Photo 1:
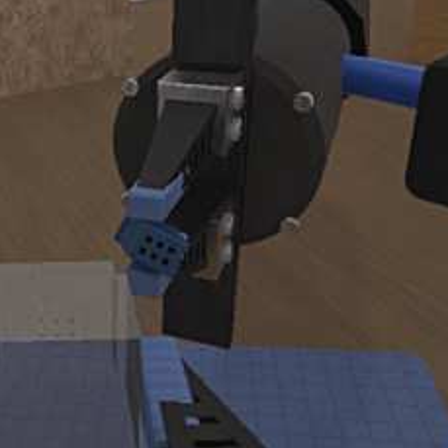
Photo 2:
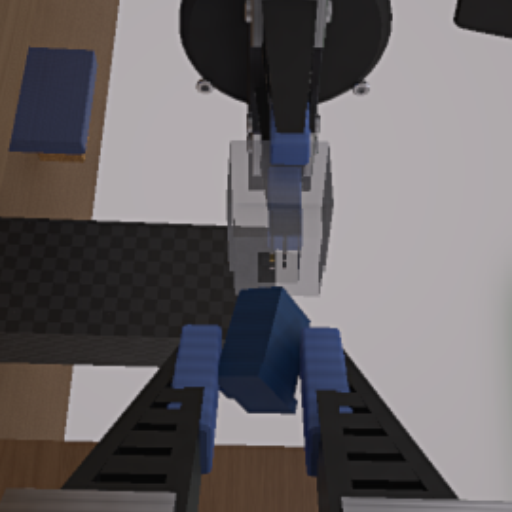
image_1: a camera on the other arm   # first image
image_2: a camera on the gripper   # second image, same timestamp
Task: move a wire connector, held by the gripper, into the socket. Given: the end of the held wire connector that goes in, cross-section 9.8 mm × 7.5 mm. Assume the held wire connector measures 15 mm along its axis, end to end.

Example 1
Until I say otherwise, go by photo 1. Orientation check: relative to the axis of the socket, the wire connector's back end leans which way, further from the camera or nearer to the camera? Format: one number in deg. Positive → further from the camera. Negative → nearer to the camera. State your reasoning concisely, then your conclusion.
Tip at (158, 251)
10 mm back along its center line: (149, 238)
If it were straight, that would be at (151, 228)
The difference has a component of 8.9 px further from the camera
At about 4.3 px/mm, that's 8.9 / 4.3 = 2.1 mm
Its back end leans asin(2.1 / 10) = 12° that way, so its tip points nearer to the camera
Final answer: 12
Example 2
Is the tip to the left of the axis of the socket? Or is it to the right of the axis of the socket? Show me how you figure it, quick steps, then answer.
Tip at (158, 251), socket at (53, 308)
Gap along the axis ≈ 21.1 mm
Pushed straight in, it lands at (177, 310)
Its miss has a component of 121.5 px to the right
Scale that way ≈ 5.98 px/mm
Offset = 121.5 / 5.98 = 20.3 mm
Final answer: Right
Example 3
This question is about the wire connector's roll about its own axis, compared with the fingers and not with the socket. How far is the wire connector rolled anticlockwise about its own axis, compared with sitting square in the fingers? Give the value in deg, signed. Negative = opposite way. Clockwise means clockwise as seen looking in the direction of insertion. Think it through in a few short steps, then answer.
Across its tip, its midline runs from (149, 268) to (167, 234)
Square in the fingers, that would run from (158, 270) to (158, 232)
So it's rolled about 29° anticlockwise
Final answer: 29
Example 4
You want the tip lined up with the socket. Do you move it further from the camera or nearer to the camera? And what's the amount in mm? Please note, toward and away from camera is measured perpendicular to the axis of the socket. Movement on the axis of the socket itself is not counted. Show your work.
Photo 1: tip at (158, 251), socket at (53, 308)
Photo 2: tip at (276, 303), socket at (278, 268)
Let g be the gap along the axis, d the offset away from photo 1's camera, and s the offset to the right in photo 1
s ≈ 20.3 mm
In photo 1 it looks 10.5 mm out along the axis: 0.53 g - 0.84 d + 0.13 s = 10.5
In photo 2 it looks 5.5 mm out along the axis: 0.82 g - 0.1 d - 0.56 s = 5.5
Solving: g = 21.0 mm, d = 3.9 mm
Final answer: 3.9 mm nearer
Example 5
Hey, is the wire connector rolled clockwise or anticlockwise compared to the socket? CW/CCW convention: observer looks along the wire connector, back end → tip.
Anticlockwise
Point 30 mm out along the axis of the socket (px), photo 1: (51, 229)
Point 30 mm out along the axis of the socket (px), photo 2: (279, 416)
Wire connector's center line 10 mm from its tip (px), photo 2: (261, 363)
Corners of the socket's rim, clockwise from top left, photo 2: (257, 252), (300, 252), (297, 283), (257, 282)
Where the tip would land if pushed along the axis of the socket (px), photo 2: (275, 199)
